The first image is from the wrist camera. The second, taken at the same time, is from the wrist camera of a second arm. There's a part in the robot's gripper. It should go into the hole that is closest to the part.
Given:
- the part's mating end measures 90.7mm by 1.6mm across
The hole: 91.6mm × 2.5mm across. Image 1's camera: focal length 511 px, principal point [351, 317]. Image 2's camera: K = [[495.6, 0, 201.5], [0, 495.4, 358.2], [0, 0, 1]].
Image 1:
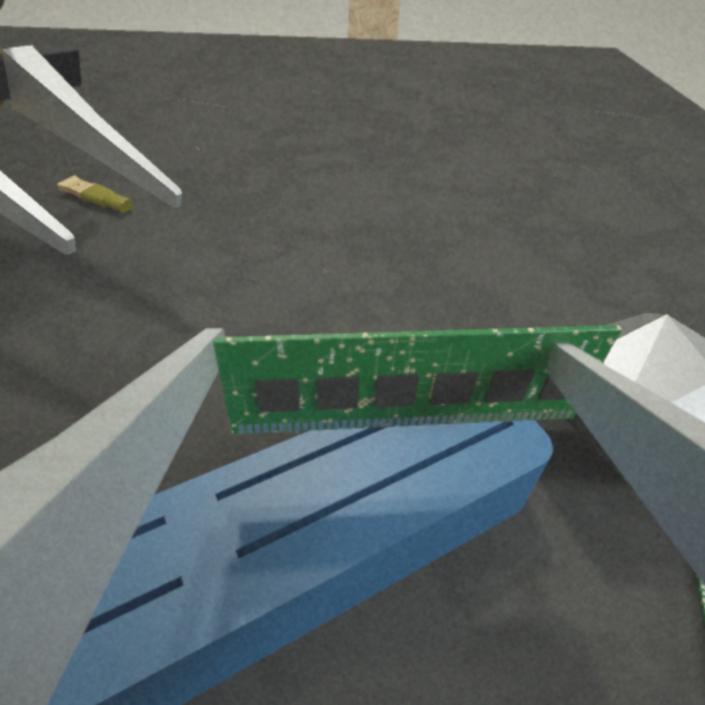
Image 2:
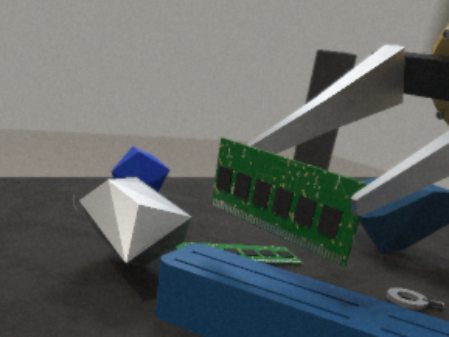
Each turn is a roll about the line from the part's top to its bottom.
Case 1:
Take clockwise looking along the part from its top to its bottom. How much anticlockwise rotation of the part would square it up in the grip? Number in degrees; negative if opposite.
-6
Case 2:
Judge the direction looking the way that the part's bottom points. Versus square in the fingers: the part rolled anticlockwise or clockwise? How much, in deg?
anticlockwise, 6°
